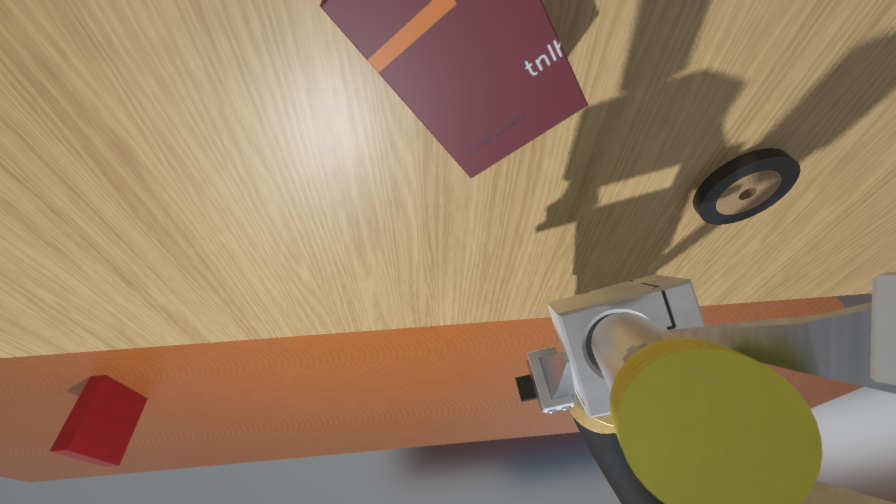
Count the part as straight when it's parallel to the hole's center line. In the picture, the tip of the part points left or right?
right
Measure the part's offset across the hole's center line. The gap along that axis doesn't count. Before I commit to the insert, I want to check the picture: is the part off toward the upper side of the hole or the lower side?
It's off toward the upper side in the picture.
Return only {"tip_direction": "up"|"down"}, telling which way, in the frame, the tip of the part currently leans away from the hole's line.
{"tip_direction": "down"}
